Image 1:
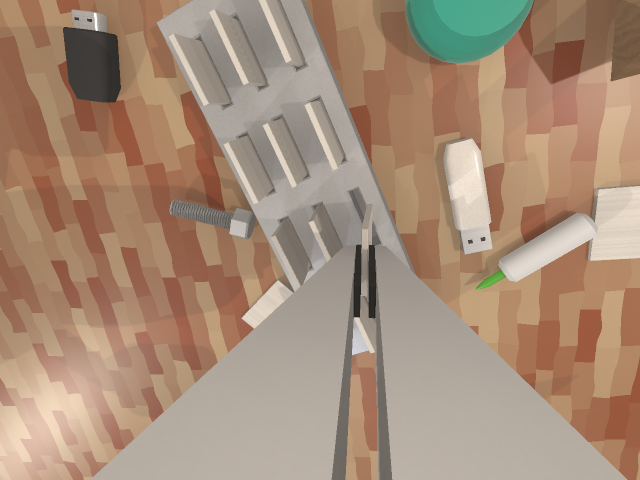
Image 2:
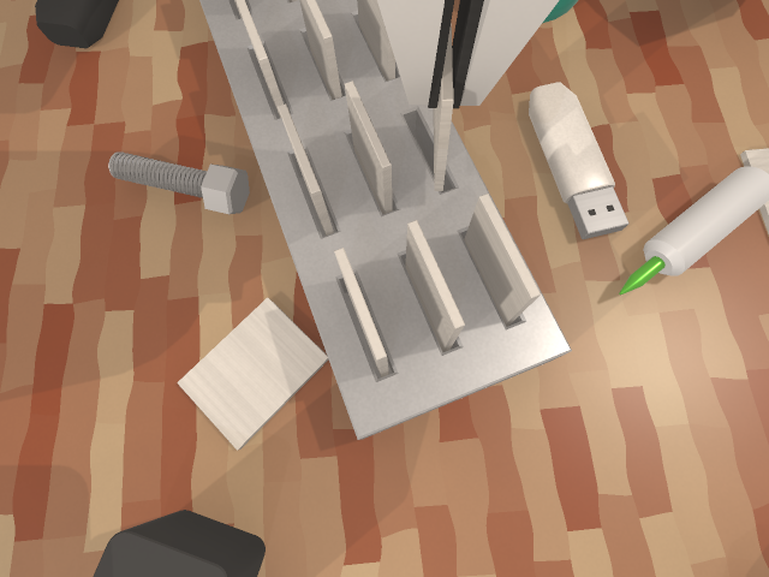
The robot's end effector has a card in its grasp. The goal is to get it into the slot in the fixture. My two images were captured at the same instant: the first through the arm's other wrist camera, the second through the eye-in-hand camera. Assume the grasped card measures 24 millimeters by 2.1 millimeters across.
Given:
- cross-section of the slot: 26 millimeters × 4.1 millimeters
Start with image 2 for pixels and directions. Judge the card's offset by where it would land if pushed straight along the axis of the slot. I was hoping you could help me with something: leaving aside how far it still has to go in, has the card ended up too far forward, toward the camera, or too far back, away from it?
forward
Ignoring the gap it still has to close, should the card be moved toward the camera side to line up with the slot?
No
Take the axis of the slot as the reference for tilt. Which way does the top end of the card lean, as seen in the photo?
Left
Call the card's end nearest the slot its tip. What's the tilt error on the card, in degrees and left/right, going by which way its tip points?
2° right
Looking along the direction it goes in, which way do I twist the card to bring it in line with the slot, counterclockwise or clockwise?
Twist it 23° counterclockwise.
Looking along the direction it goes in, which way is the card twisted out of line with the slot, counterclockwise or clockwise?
It's twisted 23° clockwise out of line.
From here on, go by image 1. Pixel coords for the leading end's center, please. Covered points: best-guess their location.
(369, 232)
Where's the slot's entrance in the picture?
(365, 218)
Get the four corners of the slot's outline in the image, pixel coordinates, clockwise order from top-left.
(348, 192), (357, 188), (381, 244), (372, 247)
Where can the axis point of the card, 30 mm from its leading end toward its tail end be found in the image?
(364, 261)
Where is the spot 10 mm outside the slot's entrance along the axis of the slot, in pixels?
(364, 226)
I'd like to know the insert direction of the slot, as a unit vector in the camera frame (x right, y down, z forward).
[0.14, -0.36, 0.92]
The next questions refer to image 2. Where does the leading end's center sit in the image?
(437, 149)
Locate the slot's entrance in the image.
(428, 148)
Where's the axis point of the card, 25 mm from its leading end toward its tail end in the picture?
(444, 75)
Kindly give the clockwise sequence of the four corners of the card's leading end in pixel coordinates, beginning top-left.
(433, 109), (441, 109), (442, 191), (434, 191)
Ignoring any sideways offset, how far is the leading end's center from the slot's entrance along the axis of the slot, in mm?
5.7 mm
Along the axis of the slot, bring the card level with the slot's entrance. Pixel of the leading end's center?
(436, 161)
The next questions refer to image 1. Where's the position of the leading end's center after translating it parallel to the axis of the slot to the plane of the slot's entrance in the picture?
(369, 227)
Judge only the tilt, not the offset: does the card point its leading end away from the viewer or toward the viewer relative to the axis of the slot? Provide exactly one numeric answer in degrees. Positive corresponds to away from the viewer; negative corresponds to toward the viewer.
1
